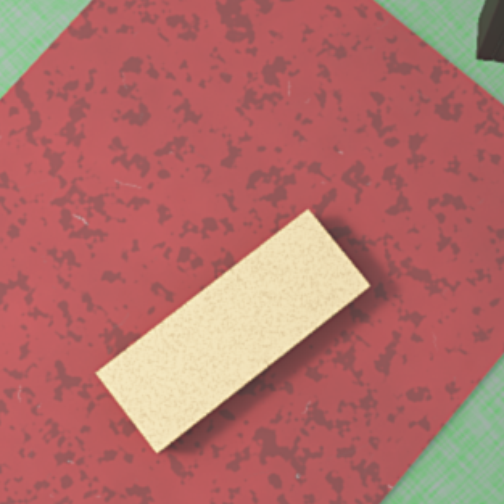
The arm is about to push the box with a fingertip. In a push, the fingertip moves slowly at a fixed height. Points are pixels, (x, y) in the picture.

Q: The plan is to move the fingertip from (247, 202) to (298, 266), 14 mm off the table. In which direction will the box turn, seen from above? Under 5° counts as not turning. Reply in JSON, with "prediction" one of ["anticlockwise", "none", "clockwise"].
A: {"prediction": "clockwise"}
